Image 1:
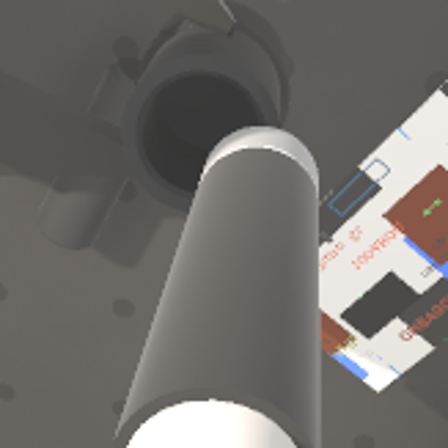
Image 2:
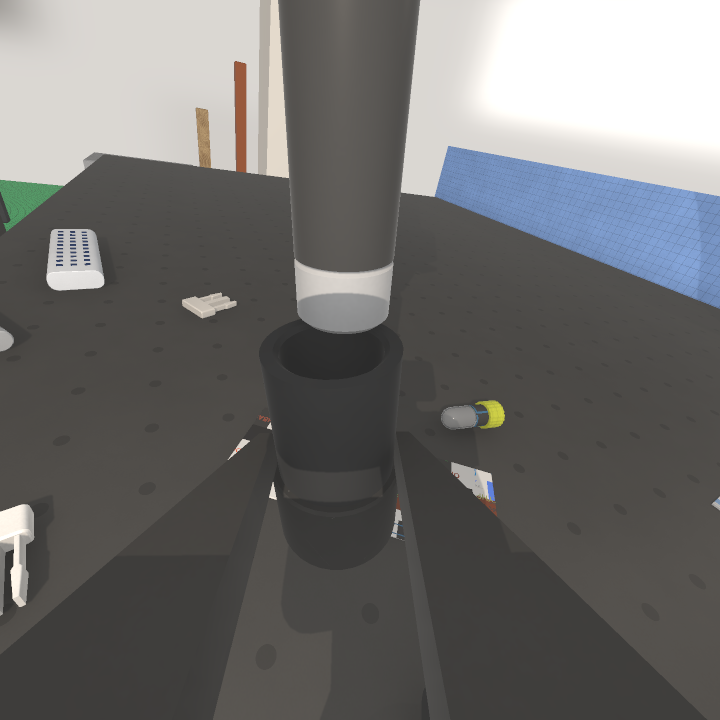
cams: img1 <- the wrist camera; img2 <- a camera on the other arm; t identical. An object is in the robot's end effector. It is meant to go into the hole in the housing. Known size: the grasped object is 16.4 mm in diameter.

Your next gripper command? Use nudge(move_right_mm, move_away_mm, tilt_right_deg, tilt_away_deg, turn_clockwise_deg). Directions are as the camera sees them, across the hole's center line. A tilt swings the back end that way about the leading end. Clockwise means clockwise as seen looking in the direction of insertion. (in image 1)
nudge(-9.3, -4.8, 2, -2, 0)
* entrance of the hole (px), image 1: (200, 137)
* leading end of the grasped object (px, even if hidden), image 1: (260, 181)
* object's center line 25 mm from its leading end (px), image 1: (250, 248)
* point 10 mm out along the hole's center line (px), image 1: (195, 157)
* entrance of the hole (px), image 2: (331, 345)
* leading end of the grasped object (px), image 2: (343, 314)
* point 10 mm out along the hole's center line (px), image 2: (329, 284)
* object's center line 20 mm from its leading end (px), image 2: (345, 194)
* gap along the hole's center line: 0.5 mm
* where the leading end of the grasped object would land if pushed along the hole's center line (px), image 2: (343, 316)
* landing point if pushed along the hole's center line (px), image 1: (260, 180)
